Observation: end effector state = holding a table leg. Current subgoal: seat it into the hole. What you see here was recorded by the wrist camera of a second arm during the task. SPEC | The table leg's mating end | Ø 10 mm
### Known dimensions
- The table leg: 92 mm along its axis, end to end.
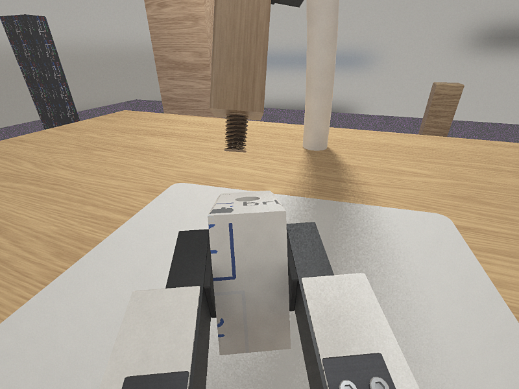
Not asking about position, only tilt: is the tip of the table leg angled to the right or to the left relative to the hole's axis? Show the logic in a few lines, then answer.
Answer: Tip at (235, 151)
50 mm back along its center line: (242, 26)
If it were straight, that would be at (226, 24)
The difference has a component of 15.3 px to the right
At about 2.5 px/mm, that's 15.3 / 2.5 = 6.1 mm
Its back end leans asin(6.1 / 50) = 7° that way, so its tip points to the left
So: left
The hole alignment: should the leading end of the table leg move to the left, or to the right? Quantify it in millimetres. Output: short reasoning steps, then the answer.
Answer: Tip at (235, 151), hole at (247, 198)
Gap along the axis ≈ 20.5 mm
Pushed straight in, it lands at (238, 198)
Its miss has a component of 9.2 px to the left
Scale that way ≈ 2.28 px/mm
Offset = 9.2 / 2.28 = 4.0 mm
So: right, 4.0 mm
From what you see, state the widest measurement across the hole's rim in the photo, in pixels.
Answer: 25 px
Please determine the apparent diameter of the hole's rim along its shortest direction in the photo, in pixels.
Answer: 5 px
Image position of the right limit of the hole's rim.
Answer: (260, 198)
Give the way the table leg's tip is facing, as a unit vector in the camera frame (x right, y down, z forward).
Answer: [-0.07, 0.99, 0.13]
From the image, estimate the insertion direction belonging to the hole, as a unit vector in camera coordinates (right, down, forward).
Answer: [0.05, 0.98, 0.17]
